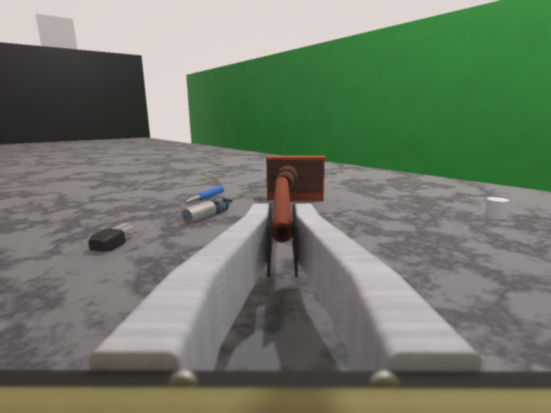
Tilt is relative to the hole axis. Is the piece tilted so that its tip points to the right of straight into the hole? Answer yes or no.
no
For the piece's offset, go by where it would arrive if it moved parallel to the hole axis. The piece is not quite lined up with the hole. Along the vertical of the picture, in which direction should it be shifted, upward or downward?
Downward
